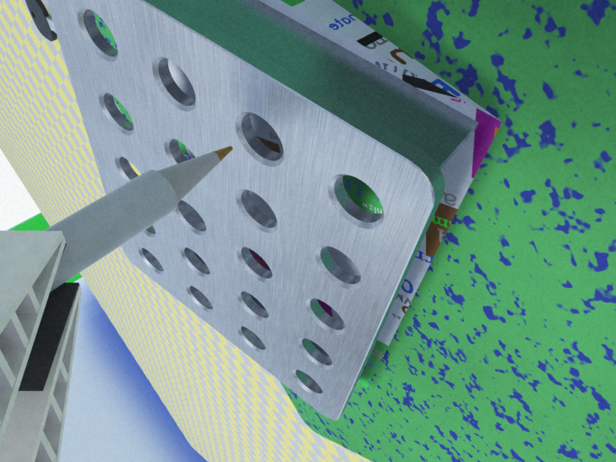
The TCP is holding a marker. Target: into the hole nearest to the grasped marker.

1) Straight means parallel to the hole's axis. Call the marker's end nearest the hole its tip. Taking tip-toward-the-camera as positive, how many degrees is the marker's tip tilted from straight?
-6 degrees
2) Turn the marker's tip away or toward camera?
toward
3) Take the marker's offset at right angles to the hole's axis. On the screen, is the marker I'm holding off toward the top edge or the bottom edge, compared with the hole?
top
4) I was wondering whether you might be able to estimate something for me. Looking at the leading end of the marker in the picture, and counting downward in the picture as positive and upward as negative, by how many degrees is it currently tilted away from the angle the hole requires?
+6°
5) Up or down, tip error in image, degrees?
Down 6°
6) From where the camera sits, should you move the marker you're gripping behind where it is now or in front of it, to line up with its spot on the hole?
In front
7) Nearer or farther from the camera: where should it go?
nearer
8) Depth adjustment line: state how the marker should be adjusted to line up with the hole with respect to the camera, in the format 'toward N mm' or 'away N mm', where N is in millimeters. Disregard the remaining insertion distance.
toward 0.9 mm
